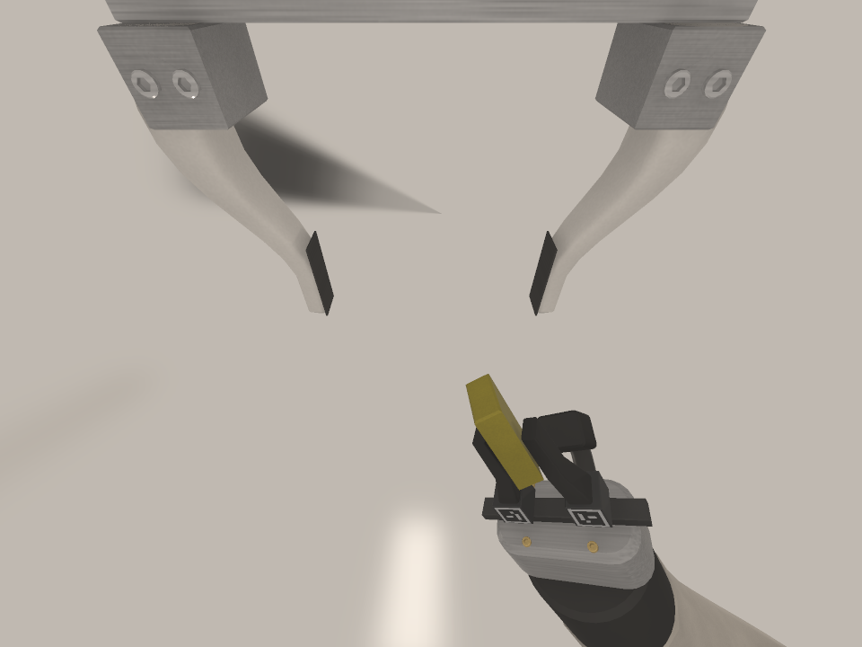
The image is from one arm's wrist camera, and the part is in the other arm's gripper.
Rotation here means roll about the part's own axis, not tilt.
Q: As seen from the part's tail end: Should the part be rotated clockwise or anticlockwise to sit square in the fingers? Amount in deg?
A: Anticlockwise, 23°
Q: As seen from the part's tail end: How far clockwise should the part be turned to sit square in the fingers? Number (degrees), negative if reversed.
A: -23
